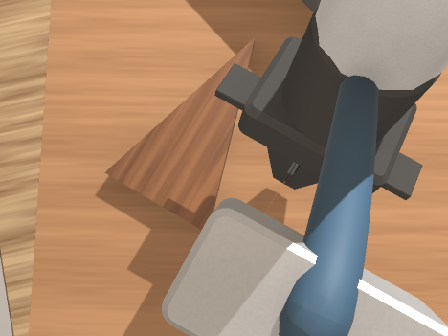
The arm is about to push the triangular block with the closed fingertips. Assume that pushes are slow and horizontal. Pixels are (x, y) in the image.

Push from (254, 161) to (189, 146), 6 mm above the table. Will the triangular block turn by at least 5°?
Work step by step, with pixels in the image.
In the image, it goes mostly left.
The center of mass is at (190, 147).
The push's line passes through the center of mass.
Pushing left, through the center of mass, slides it with almost no turn.
Answer: No.
